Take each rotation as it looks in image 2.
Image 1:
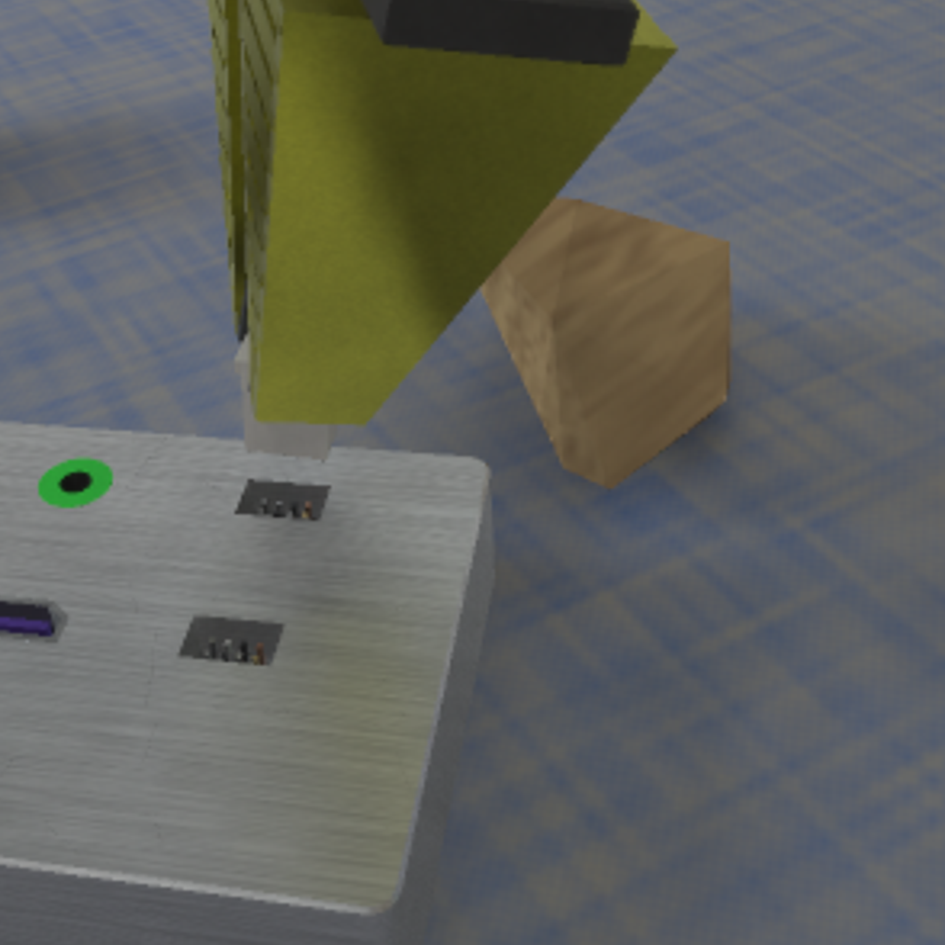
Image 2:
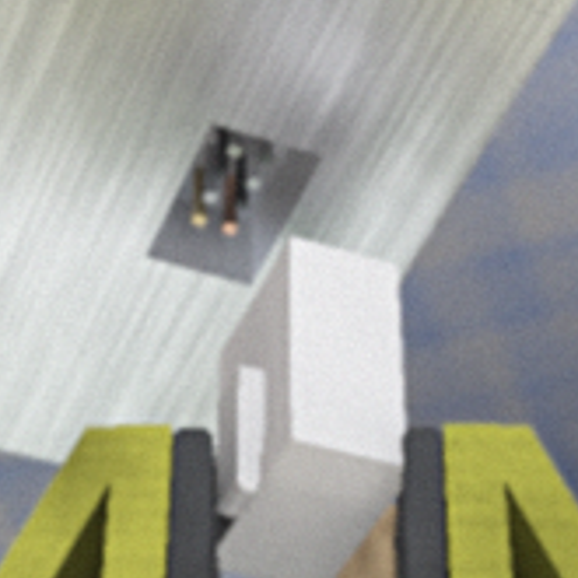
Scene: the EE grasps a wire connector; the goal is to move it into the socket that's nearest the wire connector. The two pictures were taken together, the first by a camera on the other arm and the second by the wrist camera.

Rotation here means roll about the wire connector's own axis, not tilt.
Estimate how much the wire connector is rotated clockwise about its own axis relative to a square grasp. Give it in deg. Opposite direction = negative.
23
